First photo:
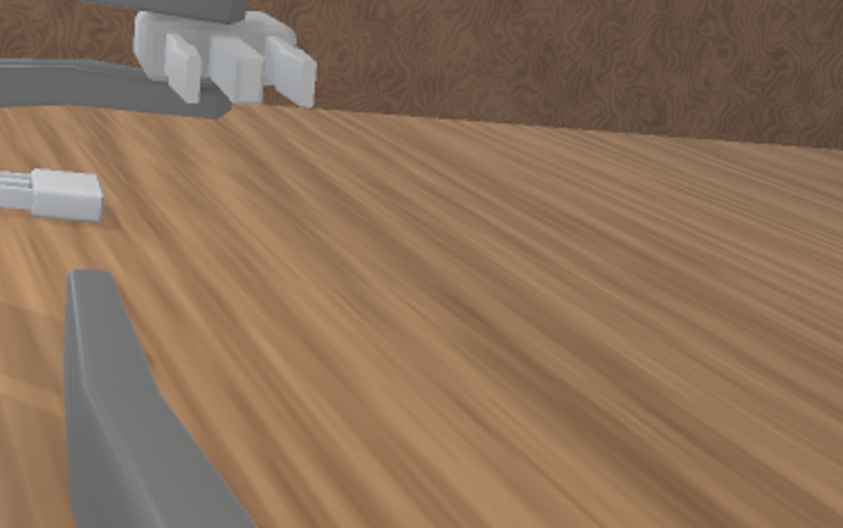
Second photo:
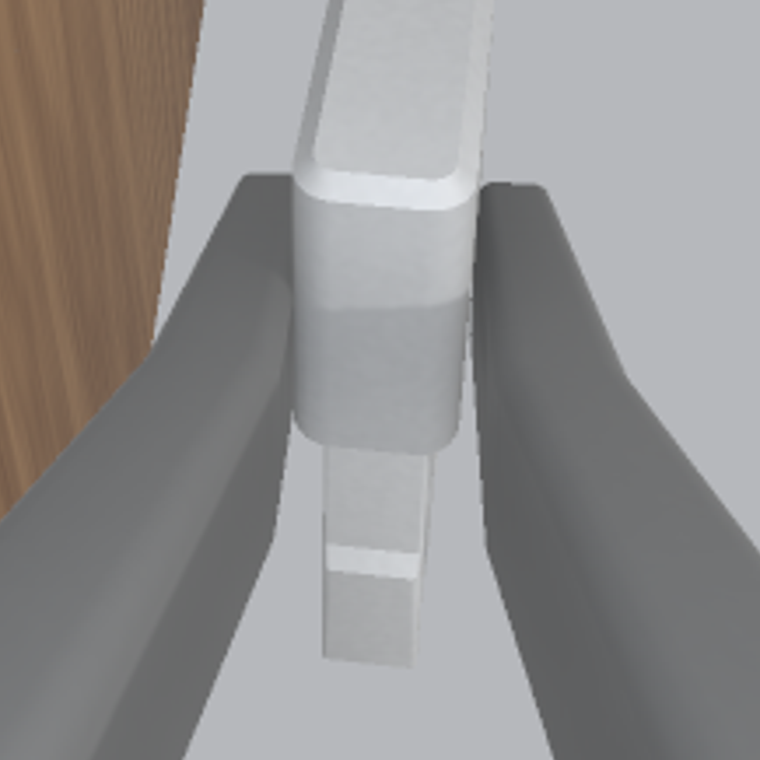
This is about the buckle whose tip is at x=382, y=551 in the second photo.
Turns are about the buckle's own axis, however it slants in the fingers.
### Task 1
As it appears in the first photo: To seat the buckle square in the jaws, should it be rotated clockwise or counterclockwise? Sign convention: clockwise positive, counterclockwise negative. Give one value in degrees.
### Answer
+4
